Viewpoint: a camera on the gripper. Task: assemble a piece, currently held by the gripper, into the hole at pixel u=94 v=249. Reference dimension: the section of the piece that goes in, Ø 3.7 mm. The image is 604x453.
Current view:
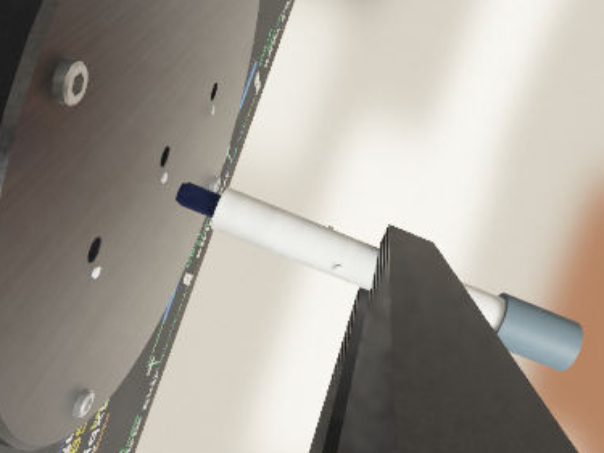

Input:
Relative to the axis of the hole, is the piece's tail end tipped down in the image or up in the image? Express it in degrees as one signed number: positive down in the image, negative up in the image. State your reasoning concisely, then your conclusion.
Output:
Leading end at x=179, y=191
50 mm back along its center line: x=483, y=312
If it were straight, that would be at x=493, y=296
The difference has a component of 18.0 px down in the image
At about 6.29 px/mm, that's 18.0 / 6.29 = 2.9 mm
Its tail end leans asin(2.9 / 50) = 3° that way, so its leading end points up in the image
=> +3
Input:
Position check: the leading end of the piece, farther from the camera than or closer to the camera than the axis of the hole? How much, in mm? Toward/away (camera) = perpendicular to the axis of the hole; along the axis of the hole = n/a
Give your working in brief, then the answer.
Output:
Leading end at x=179, y=191, hole at x=94, y=249
Gap along the axis ≈ 11.3 mm
Pushed straight in, it lands at x=102, y=166
Its miss has a component of 20.5 px closer to the camera
Scale that way ≈ 2.38 px/mm
Offset = 20.5 / 2.38 = 8.6 mm
=> Closer, 8.6 mm
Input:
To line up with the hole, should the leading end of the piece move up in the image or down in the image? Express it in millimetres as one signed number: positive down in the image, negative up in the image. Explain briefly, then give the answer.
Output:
Leading end at x=179, y=191, hole at x=94, y=249
Gap along the axis ≈ 11.3 mm
Pushed straight in, it lands at x=102, y=166
Its miss has a component of 82.1 px up in the image
Scale that way ≈ 6.65 px/mm
Offset = 82.1 / 6.65 = 12.3 mm
=> +12.3
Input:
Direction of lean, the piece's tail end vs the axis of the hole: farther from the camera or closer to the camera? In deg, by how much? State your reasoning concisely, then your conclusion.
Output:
If it were straight, the piece would be seen about 77° from end-on
It's seen about 79° from end-on
Its tail end leans 79 - 77 = 2° farther from the camera, so its leading end points closer to the camera
=> Farther, 2°
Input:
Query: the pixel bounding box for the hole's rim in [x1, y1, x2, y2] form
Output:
[88, 237, 101, 262]
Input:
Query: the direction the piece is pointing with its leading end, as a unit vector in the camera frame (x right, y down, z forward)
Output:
[-0.92, -0.37, -0.17]
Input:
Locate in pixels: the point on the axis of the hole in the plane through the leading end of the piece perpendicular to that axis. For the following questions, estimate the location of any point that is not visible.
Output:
x=165, y=272
